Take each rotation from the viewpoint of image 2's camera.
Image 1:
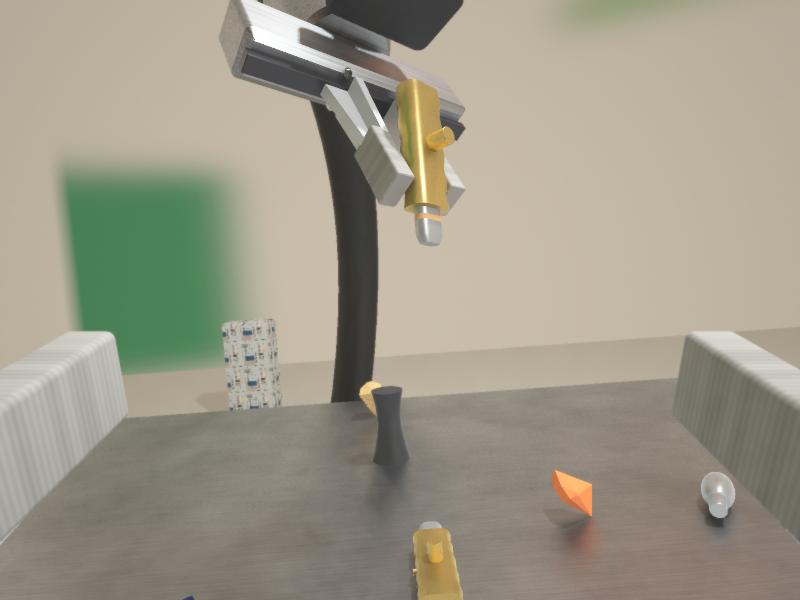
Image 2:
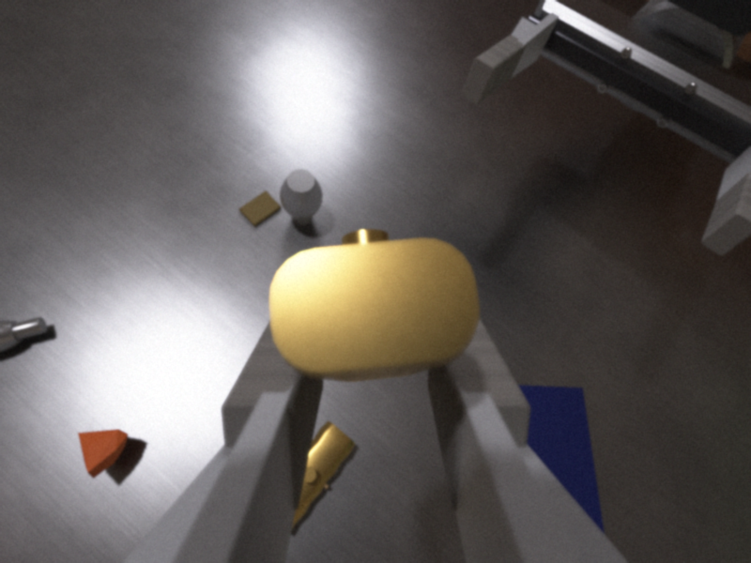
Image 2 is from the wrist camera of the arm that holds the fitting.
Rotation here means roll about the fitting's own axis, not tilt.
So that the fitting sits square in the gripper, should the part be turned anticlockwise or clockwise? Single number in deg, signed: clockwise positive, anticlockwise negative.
6
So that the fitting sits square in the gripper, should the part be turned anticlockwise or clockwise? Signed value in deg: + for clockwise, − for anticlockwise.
6
